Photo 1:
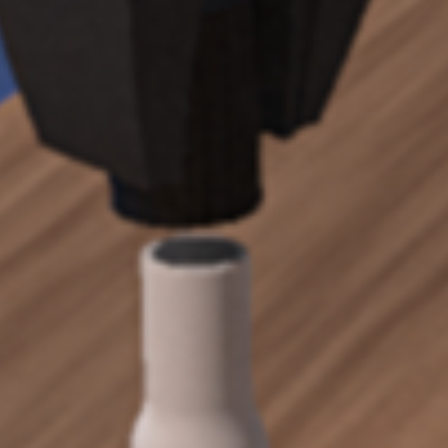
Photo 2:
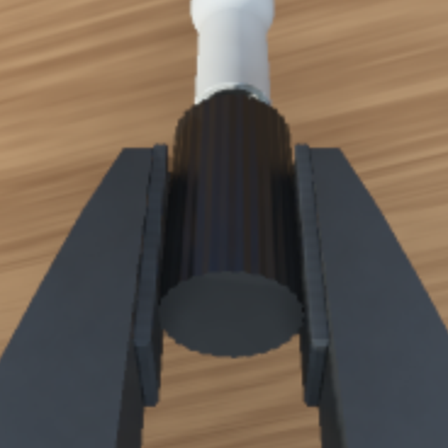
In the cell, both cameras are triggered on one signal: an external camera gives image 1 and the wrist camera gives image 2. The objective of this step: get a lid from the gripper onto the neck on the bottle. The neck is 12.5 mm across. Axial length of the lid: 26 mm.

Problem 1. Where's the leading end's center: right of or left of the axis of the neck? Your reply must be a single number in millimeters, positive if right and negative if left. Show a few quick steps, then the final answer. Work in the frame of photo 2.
Leading end at (232, 136), neck at (233, 111)
Gap along the axis ≈ 5.7 mm
Pushed straight on, it lands at (232, 106)
Its miss has a component of 0.5 px left
Scale that way ≈ 6.17 px/mm
Offset = 0.5 / 6.17 = 0.1 mm
So: -0.1
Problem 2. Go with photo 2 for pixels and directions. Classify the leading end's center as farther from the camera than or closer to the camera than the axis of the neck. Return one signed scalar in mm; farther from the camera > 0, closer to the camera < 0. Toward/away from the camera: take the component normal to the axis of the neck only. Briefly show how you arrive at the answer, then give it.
Photo 2: leading end at (232, 136), neck at (233, 111)
Photo 1: leading end at (186, 203), neck at (195, 252)
Let g be the gap along the axis, d the offset away from photo 2's camera, and s the offset to the right in photo 2
s ≈ -0.1 mm
In photo 2 it looks 3.5 mm out along the axis: 0.75 g + 0.66 d = 3.5
In photo 1 it looks 5.6 mm out along the axis: 0.94 g - 0.23 d + 0.26 s = 5.6
Solving: g = 5.7 mm, d = -1.2 mm
So: -1.2
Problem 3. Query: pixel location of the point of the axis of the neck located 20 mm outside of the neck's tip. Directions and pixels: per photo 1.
(192, 88)
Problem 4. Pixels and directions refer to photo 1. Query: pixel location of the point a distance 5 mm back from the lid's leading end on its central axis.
(185, 162)
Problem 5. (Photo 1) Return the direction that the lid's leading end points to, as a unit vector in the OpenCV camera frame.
[0.03, 0.93, 0.36]
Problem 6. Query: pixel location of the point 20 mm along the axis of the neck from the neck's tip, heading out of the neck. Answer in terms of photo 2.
(233, 230)
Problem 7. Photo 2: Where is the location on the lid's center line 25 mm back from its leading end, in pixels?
(230, 309)
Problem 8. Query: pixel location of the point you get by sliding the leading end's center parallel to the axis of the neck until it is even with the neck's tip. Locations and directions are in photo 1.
(187, 250)
